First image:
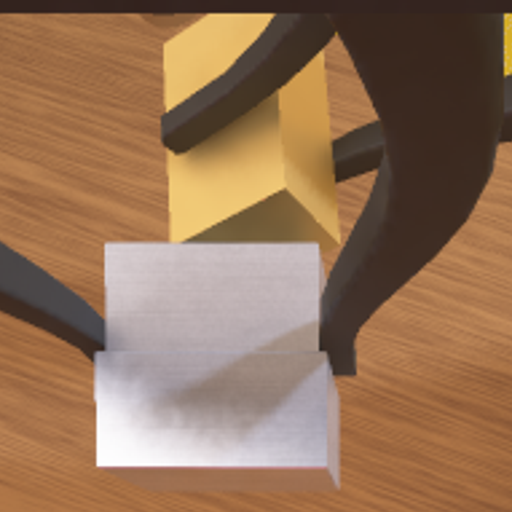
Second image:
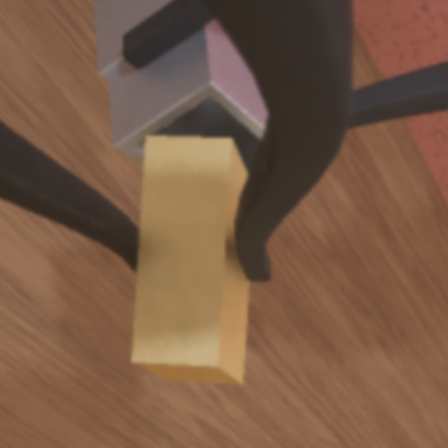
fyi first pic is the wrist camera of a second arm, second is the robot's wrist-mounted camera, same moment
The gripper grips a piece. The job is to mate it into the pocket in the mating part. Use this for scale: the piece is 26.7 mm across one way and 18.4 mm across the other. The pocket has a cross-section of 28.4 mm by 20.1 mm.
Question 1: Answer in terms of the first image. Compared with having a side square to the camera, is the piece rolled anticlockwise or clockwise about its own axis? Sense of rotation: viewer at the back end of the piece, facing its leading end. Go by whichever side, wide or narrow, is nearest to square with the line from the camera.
clockwise
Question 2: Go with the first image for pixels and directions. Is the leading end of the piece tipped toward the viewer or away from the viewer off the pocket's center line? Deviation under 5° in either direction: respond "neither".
toward
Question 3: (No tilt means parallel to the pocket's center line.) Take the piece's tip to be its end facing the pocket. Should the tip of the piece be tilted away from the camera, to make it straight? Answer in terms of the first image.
Yes
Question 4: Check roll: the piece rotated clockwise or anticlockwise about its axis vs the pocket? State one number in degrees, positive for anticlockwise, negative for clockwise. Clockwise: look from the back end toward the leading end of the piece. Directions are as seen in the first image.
-28
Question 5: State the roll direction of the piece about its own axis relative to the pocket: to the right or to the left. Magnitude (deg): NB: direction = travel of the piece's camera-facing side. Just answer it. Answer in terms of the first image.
28° left
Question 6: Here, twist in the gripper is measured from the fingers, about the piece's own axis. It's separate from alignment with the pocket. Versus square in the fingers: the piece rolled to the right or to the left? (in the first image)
right
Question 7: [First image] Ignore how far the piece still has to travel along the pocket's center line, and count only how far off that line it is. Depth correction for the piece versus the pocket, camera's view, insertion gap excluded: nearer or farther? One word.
farther
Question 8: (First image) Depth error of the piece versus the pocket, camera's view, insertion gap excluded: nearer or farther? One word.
nearer
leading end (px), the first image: (256, 246)
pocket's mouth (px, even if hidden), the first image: (227, 272)
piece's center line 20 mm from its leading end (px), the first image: (251, 159)
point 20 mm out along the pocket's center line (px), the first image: (226, 166)
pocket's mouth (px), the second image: (218, 160)
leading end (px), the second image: (204, 165)
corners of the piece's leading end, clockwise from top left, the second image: (145, 135), (231, 138), (255, 190), (181, 187)
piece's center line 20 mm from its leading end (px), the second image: (199, 252)
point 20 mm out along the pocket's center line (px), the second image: (226, 235)
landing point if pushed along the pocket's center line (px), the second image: (202, 147)
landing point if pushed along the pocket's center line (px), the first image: (257, 271)
